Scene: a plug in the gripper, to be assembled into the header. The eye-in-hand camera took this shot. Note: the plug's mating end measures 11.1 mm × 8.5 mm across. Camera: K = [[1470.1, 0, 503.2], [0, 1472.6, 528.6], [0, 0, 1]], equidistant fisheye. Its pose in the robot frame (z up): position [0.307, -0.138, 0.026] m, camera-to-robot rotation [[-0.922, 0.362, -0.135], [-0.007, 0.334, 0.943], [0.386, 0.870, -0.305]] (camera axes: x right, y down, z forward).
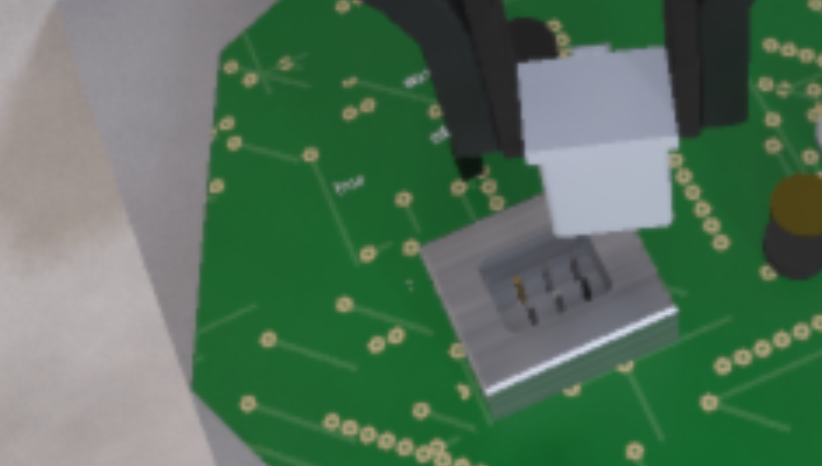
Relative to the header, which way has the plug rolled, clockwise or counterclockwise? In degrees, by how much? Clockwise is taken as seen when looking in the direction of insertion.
clockwise, 19 deg
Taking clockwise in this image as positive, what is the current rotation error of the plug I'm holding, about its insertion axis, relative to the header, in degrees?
+19°
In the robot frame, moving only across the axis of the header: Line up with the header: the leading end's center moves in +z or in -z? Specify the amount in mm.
-z, 0.1 mm
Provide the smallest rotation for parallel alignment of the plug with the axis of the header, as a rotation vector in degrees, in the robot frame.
[0, 0, 0]
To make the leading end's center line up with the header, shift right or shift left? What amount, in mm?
left, 7.6 mm
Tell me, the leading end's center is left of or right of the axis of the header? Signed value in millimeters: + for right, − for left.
7.6
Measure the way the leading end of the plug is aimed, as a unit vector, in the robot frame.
[-0.15, 0.99, 0.00]
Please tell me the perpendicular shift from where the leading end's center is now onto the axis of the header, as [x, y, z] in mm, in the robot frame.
[7.7, 1.2, -0.1]
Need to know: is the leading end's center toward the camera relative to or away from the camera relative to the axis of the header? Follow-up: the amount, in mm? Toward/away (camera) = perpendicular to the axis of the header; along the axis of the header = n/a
away, 1.8 mm
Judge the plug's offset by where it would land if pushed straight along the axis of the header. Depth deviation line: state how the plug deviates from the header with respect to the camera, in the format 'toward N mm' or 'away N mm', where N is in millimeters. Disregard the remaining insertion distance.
away 1.8 mm
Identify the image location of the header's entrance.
(544, 275)
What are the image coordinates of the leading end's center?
(609, 192)
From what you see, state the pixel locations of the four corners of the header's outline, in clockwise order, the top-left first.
(474, 263), (579, 217), (616, 289), (509, 336)
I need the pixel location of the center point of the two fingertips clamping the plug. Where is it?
(598, 116)
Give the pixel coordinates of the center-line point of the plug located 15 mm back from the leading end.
(597, 106)
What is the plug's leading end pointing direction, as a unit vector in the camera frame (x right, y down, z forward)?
[0.13, 0.28, 0.95]
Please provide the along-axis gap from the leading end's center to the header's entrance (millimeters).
10.9 mm
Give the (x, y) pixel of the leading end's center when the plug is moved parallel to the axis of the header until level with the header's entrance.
(616, 245)
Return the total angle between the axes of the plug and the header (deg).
0 deg
